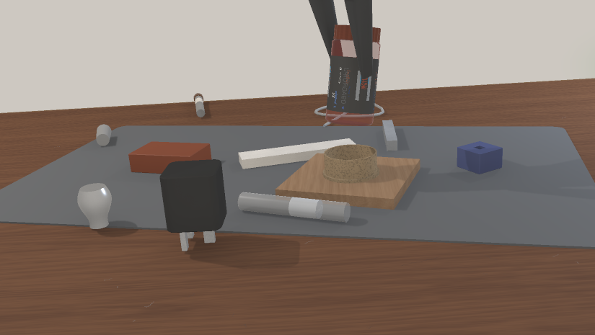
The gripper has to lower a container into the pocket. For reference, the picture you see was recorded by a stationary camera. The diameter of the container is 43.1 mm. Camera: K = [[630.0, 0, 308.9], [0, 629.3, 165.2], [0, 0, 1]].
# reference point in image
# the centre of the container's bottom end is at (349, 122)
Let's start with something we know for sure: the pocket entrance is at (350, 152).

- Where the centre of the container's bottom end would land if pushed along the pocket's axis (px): (350, 152)
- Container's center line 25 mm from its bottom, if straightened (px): (347, 96)
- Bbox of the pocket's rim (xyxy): [325, 144, 375, 159]
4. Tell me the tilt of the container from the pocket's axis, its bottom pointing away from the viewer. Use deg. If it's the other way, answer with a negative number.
-9
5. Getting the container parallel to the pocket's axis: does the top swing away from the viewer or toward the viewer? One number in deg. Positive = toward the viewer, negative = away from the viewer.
9
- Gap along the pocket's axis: 28 mm
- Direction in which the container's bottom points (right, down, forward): [-0.08, 0.98, 0.18]
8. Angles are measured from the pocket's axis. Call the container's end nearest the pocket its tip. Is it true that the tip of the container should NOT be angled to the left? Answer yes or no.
yes
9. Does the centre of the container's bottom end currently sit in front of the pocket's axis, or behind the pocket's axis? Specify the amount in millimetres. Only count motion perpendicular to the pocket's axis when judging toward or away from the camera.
Can't tell exactly from this view: probably between 6 mm in front and 7 mm behind. I'd look again from closer, or from another side.
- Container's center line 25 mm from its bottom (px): (351, 95)
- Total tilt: 11°
